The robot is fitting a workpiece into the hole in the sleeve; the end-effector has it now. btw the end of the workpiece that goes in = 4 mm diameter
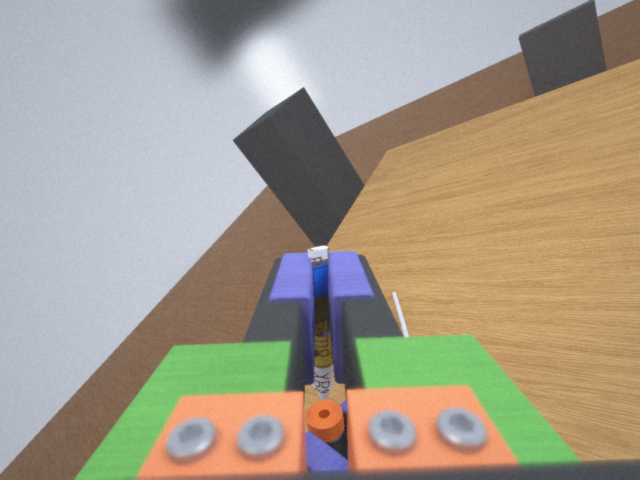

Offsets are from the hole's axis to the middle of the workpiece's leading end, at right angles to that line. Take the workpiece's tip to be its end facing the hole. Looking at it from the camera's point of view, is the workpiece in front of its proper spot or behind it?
front

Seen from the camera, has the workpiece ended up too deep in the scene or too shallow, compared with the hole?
Too shallow

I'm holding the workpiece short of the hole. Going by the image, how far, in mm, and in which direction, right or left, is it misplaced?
0.9 mm, right

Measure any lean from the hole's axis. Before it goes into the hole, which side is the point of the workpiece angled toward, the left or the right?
It's angled toward the left.
